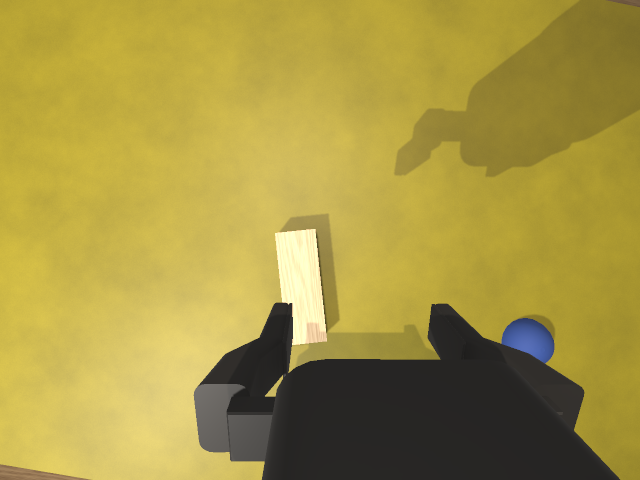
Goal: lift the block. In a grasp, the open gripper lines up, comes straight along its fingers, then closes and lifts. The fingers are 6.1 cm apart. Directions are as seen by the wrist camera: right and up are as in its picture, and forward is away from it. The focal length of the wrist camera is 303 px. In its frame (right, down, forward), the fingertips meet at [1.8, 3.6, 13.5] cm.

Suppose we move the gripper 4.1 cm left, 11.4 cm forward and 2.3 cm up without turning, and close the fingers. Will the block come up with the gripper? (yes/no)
no
